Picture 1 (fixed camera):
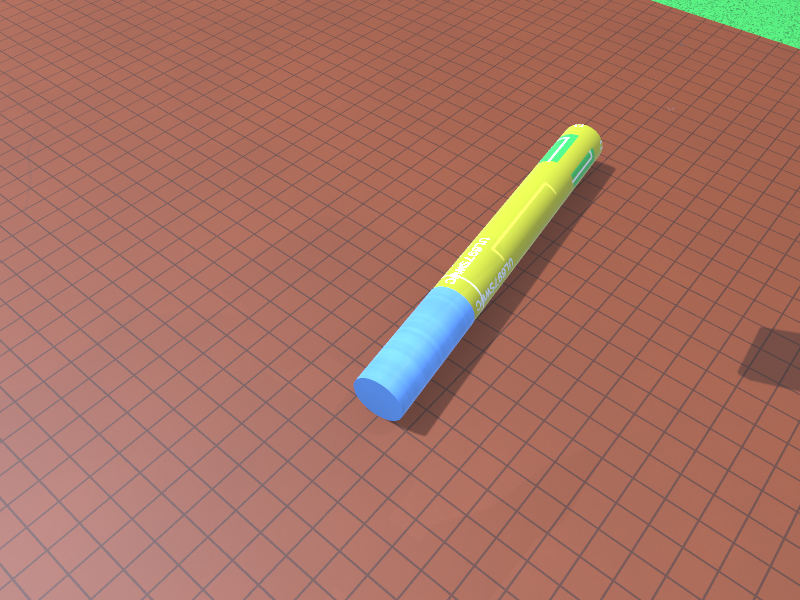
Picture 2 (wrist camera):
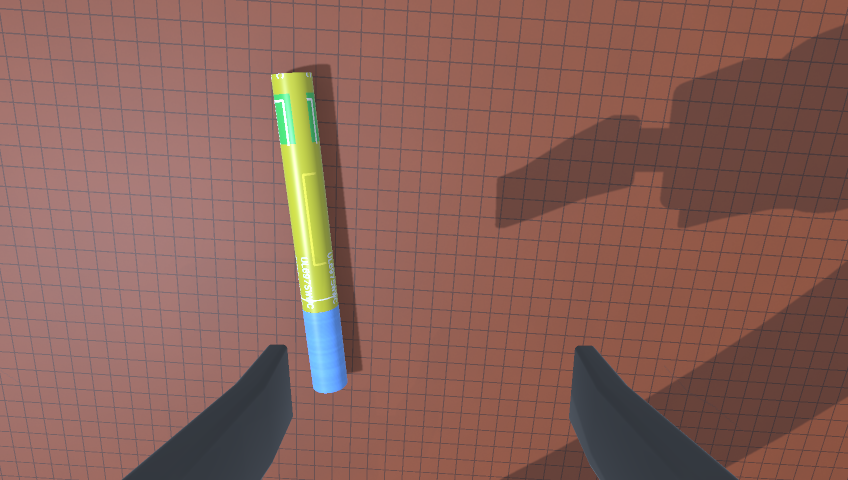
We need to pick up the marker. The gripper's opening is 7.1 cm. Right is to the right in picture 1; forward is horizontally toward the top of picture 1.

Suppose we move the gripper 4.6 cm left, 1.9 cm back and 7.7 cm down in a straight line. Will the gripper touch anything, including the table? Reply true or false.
false
